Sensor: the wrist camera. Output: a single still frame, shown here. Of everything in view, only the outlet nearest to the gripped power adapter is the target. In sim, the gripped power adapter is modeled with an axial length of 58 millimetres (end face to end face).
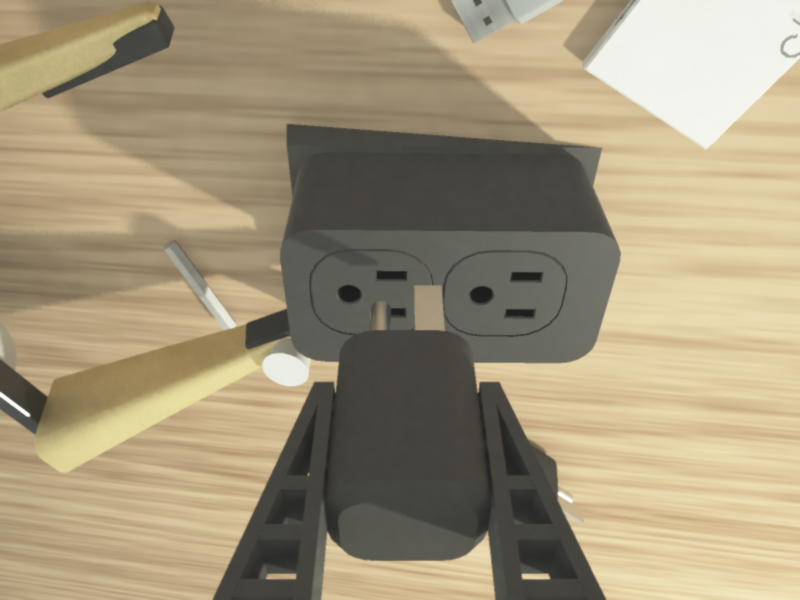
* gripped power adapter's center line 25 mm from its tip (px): (406, 386)
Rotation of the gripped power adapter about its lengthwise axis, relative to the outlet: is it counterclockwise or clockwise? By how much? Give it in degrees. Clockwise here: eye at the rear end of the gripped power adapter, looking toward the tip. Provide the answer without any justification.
1 deg counterclockwise
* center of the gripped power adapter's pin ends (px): (405, 307)
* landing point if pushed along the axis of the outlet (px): (405, 272)
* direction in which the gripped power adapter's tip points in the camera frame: [0.00, -0.66, 0.75]
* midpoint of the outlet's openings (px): (371, 294)
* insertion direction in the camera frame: [0.00, -0.66, 0.75]
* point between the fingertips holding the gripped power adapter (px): (406, 399)
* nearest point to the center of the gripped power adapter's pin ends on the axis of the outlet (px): (369, 329)
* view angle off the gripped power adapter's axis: 42 deg
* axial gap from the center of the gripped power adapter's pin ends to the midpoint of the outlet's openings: 13 mm
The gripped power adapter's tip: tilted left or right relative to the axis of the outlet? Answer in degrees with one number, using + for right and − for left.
0
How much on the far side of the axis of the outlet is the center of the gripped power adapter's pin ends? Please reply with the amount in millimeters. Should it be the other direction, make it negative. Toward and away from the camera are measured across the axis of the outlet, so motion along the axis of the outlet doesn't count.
-8
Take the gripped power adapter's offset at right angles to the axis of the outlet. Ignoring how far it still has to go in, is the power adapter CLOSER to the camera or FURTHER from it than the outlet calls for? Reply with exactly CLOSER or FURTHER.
CLOSER
